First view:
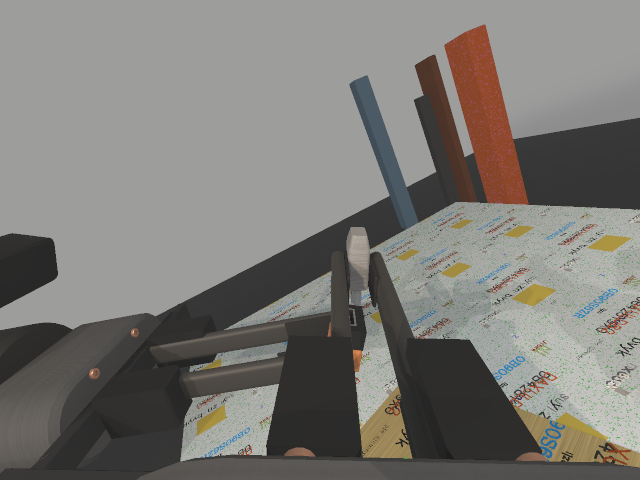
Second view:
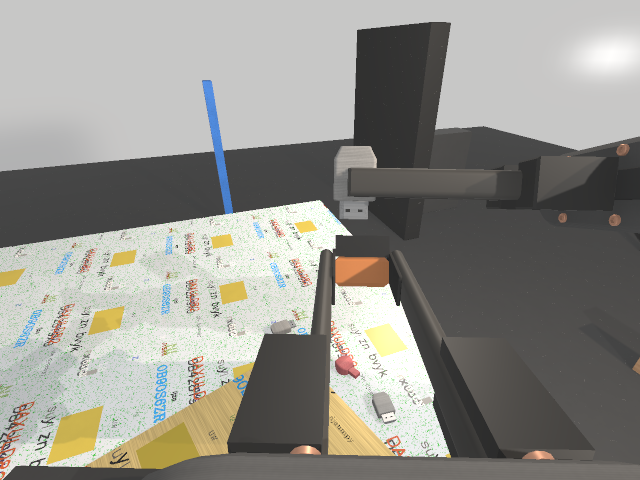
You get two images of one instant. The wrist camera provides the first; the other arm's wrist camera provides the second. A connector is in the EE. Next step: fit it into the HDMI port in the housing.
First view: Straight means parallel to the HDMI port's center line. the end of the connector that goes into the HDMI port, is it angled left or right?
right
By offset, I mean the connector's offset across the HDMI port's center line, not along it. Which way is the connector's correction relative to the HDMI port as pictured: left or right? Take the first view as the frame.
Left
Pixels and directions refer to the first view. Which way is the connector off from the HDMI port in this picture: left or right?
right
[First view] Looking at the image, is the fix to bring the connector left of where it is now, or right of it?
The fix is to bring it left.
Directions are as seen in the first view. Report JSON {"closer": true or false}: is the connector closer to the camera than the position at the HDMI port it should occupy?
{"closer": false}
